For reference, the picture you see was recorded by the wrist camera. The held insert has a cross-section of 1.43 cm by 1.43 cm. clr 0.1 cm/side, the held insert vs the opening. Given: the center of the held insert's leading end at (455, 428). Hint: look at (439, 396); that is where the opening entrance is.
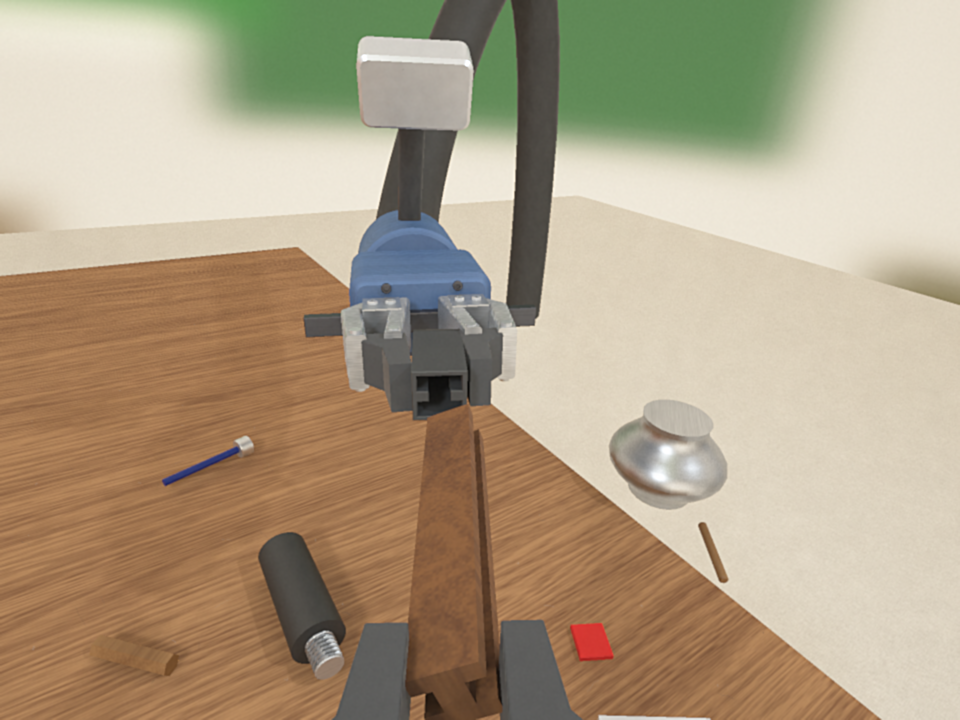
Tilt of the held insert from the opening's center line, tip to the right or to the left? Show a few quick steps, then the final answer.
Tip at (455, 428)
50 mm back along its center line: (455, 532)
If it were straight, that would be at (465, 532)
The difference has a component of 10.0 px to the left
At about 4.04 px/mm, that's 10.0 / 4.04 = 2.5 mm
Its tail end leans asin(2.5 / 50) = 3° that way, so its tip points to the right
=> right
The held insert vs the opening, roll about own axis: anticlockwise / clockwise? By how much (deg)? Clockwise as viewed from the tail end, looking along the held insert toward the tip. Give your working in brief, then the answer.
Across its tip, its midline runs from (435, 435) to (475, 421)
Matched to the opening, that would run from (433, 428) to (477, 428)
So it's rolled about 21° anticlockwise
=> anticlockwise, 21°
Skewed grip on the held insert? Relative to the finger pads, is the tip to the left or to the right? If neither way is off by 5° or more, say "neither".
neither
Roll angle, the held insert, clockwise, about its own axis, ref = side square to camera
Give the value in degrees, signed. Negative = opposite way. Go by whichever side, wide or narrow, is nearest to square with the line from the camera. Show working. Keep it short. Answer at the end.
Across its tip, its midline runs from (435, 435) to (475, 421)
Square to the camera, that would run from (433, 428) to (477, 428)
So it's rolled about 21° anticlockwise
=> -21
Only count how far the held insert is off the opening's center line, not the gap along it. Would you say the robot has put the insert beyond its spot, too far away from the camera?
Yes
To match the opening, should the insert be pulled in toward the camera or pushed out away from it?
Pulled in
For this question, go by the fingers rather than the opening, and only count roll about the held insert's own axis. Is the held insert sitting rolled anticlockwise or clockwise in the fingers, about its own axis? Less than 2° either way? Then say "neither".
anticlockwise
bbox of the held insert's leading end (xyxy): [428, 405, 481, 450]
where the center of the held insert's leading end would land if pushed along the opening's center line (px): (453, 401)
